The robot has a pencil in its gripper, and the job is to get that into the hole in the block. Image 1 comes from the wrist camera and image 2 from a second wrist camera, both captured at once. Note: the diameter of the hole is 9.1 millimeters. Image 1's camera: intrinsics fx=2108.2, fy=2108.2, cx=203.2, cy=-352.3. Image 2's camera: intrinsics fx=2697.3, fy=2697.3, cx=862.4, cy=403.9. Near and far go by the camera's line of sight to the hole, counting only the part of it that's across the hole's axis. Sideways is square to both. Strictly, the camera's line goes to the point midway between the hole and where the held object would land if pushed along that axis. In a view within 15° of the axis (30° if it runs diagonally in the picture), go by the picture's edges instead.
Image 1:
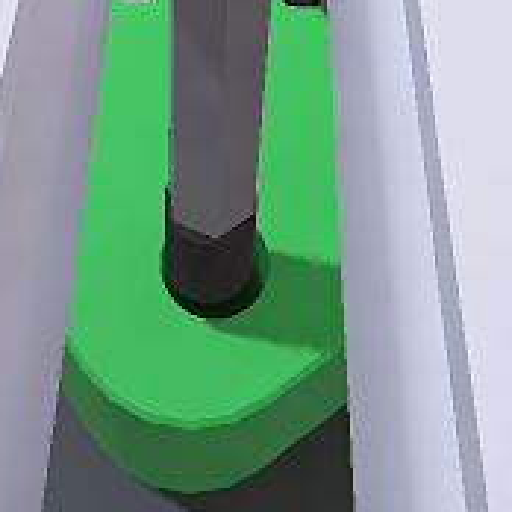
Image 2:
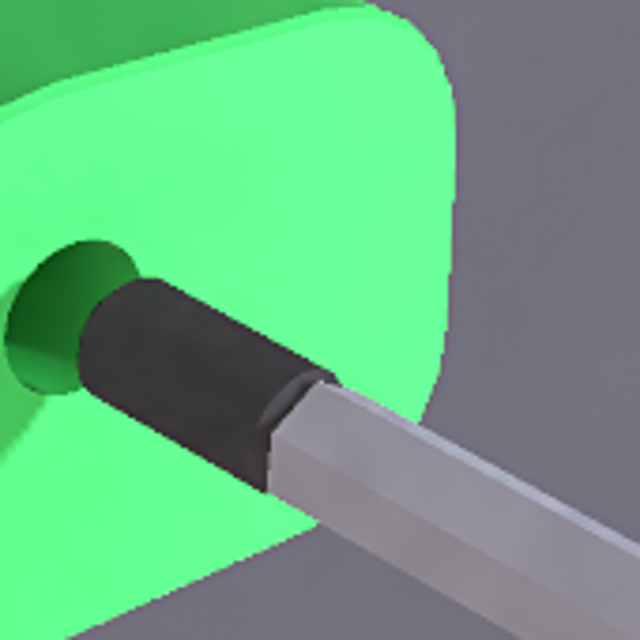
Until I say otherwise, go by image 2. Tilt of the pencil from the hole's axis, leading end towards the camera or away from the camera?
towards

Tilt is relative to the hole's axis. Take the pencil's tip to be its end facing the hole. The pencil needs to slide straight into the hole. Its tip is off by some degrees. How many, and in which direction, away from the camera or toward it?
7.9 degrees, toward the camera.

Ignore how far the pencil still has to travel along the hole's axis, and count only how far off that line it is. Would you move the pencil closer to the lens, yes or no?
No

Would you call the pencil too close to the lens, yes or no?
Yes
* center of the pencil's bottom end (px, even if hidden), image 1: (208, 264)
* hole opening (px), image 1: (214, 263)
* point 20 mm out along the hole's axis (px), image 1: (217, 196)
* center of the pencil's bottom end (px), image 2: (114, 330)
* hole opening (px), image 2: (75, 318)
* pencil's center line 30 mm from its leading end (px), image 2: (559, 579)
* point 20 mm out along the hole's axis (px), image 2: (326, 462)
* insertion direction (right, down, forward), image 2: [-0.78, -0.38, 0.50]
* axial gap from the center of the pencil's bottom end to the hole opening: 4.0 mm
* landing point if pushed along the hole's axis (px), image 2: (66, 302)
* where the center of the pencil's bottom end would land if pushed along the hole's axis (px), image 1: (207, 276)
